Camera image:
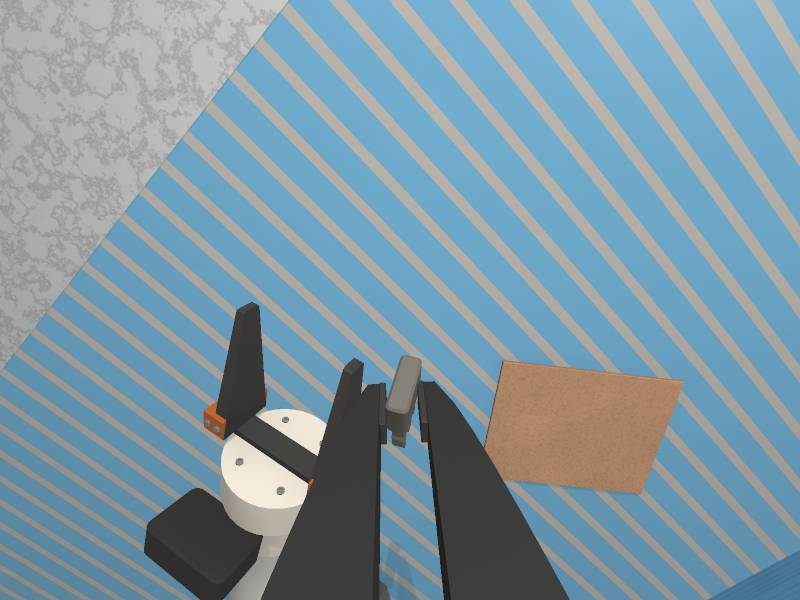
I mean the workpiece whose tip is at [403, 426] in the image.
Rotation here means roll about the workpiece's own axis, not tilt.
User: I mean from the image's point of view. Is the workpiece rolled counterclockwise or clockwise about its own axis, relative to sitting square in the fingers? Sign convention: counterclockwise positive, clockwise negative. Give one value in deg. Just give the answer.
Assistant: -17
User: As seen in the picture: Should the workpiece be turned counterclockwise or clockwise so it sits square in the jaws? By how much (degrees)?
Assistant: counterclockwise, 17°
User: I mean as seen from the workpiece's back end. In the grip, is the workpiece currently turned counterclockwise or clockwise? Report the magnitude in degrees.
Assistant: clockwise, 17°
